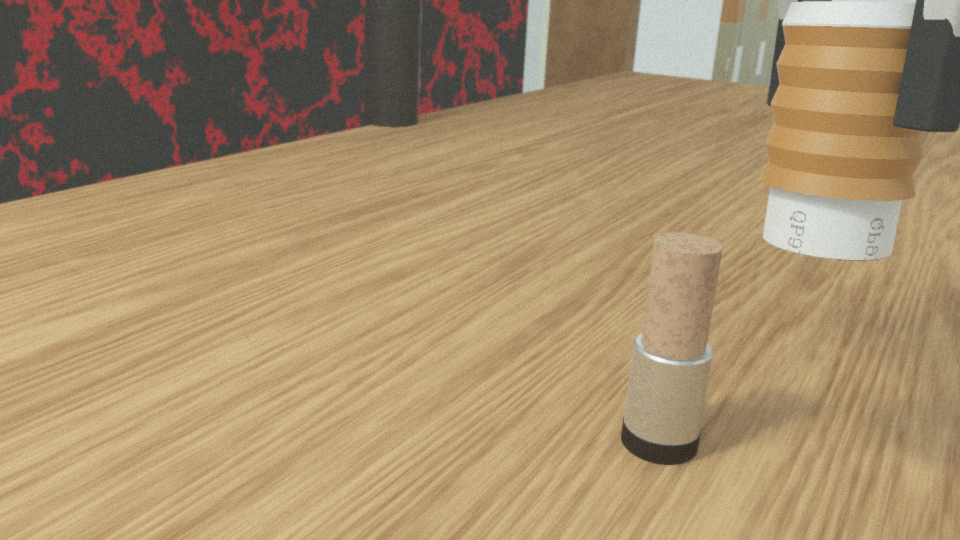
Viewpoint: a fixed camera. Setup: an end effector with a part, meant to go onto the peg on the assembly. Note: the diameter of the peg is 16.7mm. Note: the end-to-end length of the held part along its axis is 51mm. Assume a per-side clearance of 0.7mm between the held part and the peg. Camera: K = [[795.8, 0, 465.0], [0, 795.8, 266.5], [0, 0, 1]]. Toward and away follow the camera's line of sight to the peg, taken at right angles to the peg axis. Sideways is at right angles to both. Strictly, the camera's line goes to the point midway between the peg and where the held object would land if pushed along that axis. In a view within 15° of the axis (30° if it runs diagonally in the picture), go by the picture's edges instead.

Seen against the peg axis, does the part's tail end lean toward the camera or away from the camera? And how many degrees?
away, 3 deg

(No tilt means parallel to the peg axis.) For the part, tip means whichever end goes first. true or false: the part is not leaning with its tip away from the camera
true

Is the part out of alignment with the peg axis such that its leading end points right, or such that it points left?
right

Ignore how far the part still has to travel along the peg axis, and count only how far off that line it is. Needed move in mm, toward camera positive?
-10 mm

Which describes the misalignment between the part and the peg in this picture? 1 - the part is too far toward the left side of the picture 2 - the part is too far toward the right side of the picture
2

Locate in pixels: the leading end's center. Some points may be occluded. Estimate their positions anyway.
[825, 244]

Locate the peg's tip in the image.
[688, 243]

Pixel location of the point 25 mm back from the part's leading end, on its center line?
[844, 132]

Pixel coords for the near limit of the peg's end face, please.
[684, 252]

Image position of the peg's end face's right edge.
[722, 248]

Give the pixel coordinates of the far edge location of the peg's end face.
[692, 233]

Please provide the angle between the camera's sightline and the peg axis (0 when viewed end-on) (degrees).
72 deg

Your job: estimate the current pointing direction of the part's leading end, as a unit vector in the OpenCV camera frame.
[-0.03, 0.96, 0.29]

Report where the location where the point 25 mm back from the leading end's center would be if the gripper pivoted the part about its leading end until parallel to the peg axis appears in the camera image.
[848, 133]

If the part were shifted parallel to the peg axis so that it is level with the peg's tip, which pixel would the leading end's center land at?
[818, 276]

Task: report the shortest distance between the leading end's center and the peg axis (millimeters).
32 mm

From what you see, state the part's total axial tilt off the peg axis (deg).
4 deg
